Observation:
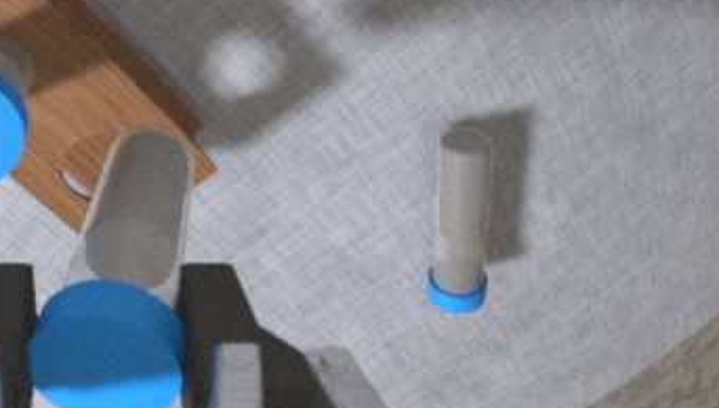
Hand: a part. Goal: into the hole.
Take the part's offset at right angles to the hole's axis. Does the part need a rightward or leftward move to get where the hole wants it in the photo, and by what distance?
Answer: Leftward, 14.4 mm

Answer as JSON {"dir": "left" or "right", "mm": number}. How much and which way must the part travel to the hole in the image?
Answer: {"dir": "left", "mm": 14.4}

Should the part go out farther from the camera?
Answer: Yes

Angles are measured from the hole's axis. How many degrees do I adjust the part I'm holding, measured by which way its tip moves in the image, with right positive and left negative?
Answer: -9.6°

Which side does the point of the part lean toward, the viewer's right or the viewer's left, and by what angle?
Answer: The viewer's right, 9.6°

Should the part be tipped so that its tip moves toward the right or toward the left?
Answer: Its tip should move toward the left.
